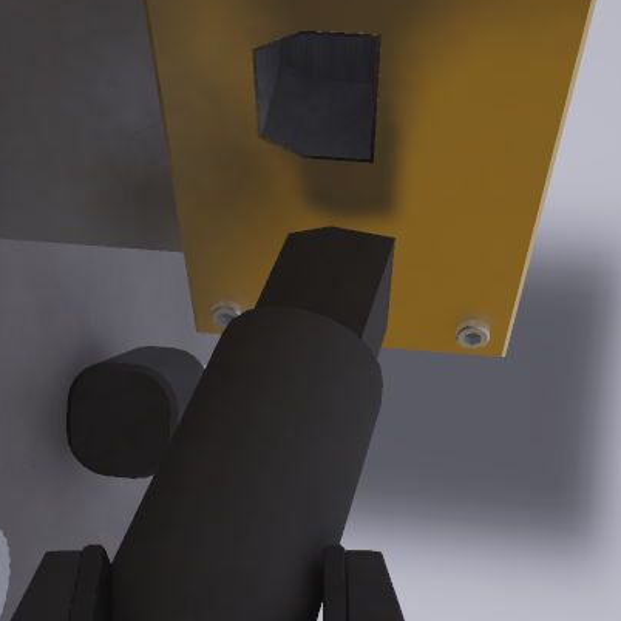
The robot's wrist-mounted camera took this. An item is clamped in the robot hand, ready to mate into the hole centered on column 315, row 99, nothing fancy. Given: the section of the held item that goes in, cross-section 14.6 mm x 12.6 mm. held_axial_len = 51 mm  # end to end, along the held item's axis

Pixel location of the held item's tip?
(340, 274)
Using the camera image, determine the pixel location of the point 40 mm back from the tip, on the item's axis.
(230, 560)
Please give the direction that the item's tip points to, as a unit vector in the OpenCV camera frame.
[0.27, -0.75, 0.60]
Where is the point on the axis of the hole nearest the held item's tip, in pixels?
(305, 148)
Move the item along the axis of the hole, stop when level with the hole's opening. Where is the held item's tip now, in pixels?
(347, 224)
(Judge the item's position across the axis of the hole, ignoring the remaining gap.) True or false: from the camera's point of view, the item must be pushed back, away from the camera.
False
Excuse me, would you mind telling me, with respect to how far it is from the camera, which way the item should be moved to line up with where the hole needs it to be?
Nearer the camera
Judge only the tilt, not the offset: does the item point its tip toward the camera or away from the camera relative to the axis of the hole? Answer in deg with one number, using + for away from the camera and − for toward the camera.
-1
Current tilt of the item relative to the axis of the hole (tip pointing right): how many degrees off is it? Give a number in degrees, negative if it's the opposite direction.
+9
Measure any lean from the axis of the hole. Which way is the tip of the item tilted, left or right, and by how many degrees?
Right, 9 degrees
